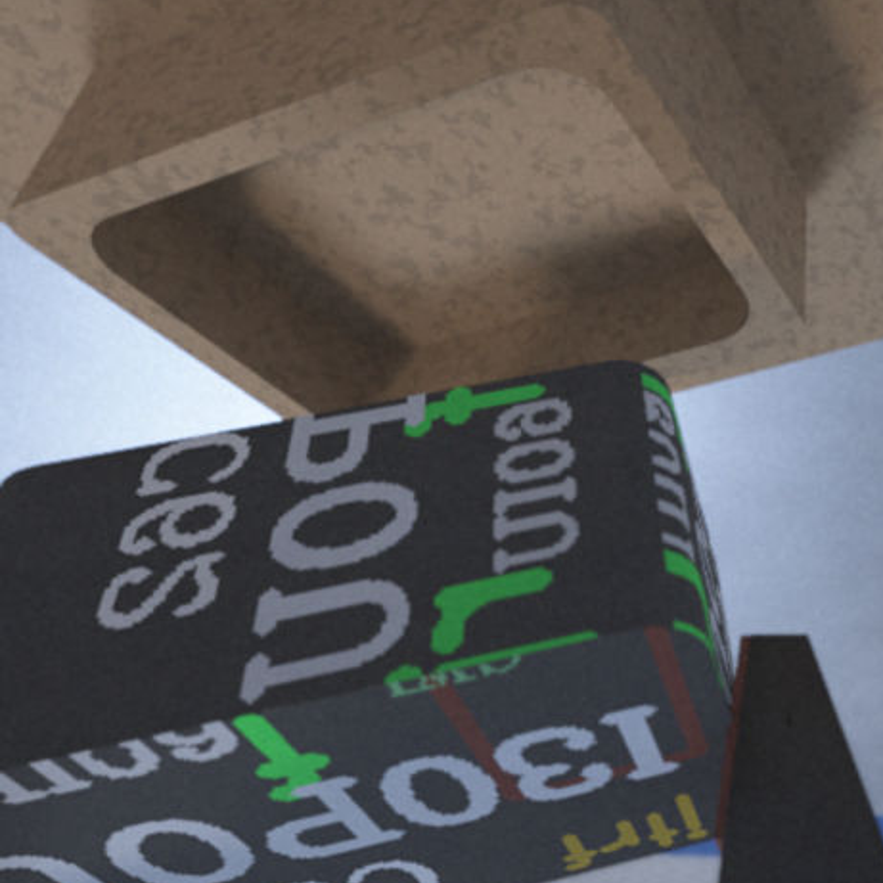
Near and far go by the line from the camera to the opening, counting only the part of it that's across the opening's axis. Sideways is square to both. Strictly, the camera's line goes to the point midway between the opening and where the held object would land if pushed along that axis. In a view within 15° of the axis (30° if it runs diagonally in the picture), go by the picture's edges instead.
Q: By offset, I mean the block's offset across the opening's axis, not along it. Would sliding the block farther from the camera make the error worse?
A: Yes
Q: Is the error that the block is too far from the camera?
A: Yes
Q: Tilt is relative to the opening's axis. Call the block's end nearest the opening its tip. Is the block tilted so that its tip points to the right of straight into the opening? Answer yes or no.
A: no
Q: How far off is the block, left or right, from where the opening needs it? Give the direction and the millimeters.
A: 3 mm right
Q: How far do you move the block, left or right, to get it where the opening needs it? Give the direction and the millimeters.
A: 3 mm left
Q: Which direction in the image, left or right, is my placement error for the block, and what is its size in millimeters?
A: Right, 3 mm
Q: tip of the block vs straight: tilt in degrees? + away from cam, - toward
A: +14°
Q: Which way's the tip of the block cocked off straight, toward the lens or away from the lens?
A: Away
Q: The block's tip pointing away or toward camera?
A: away
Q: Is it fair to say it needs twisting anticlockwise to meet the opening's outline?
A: Yes
